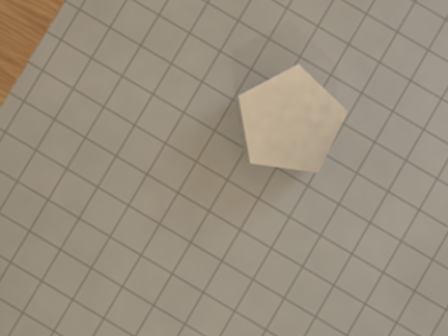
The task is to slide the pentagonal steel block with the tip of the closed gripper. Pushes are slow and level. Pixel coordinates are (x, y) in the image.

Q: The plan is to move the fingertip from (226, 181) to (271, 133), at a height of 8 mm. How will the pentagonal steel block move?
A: It slides along with almost no turn.
